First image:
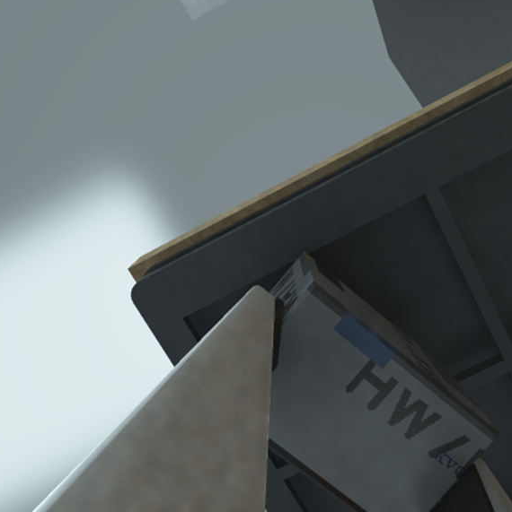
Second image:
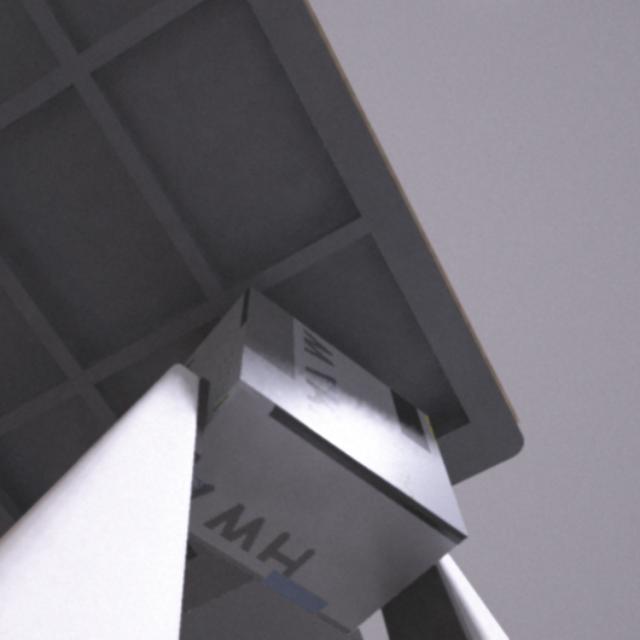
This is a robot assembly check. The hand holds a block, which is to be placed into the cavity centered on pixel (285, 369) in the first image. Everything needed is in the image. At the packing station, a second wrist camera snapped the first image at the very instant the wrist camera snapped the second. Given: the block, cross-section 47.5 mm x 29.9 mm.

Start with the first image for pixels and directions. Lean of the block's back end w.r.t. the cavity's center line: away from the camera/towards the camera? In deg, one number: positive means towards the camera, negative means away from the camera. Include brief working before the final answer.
If it were straight, the block would be seen about 25° from end-on
It's seen about 19° from end-on
Its back end leans 25 - 19 = 6° towards the camera, so its leading end points away from the camera
=> 6
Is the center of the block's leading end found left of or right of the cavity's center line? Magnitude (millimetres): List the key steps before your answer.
Leading end at (338, 356), cavity at (285, 369)
Gap along the axis ≈ 3.9 mm
Pushed straight in, it lands at (337, 349)
Its miss has a component of 52.6 px right
Scale that way ≈ 3.9 px/mm
Offset = 52.6 / 3.9 = 13.5 mm
=> Right, 13.5 mm
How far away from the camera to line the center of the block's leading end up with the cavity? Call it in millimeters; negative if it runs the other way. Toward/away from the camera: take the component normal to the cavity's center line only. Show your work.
The first image: leading end at (338, 356), cavity at (285, 369)
The second image: leading end at (295, 399), cavity at (356, 366)
Let g be the gap along the axis, d the offset away from the first image's camera, and s the offset to the right in the first image
s ≈ 13.5 mm
In the first image it looks -3.9 mm out along the axis: 0.43 g + 0.9 d - 0.09 s = -3.9
In the second image it looks 2.7 mm out along the axis: 0.42 g - 0.88 d - 0.24 s = 2.7
Solving: g = 3.9 mm, d = -4.9 mm
=> 4.9
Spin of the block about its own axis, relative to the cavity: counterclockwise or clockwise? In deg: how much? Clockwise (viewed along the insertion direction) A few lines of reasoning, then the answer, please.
Across its leading end, its midline runs from (301, 398) to (375, 313)
Matched to the cavity, that would run from (288, 382) to (388, 329)
So it's rolled about 22° counterclockwise
=> Counterclockwise, 22 degrees
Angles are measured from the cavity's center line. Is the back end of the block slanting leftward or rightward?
It slants rightward.
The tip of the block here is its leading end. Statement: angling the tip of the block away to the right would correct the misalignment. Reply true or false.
true
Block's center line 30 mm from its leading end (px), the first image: (353, 404)
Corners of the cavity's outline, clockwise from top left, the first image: (182, 318), (294, 260), (382, 418), (276, 469)
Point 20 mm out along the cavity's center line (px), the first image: (283, 409)
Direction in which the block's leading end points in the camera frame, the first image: [-0.08, -0.15, 0.99]
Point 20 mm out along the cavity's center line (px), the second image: (370, 408)
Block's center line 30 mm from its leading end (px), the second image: (298, 492)
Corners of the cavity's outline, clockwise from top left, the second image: (233, 307), (370, 232), (470, 422), (343, 484)
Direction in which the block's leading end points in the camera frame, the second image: [0.03, -0.42, 0.90]
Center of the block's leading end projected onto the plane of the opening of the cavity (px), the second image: (294, 391)
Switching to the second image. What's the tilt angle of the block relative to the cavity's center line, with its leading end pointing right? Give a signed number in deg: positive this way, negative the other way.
3
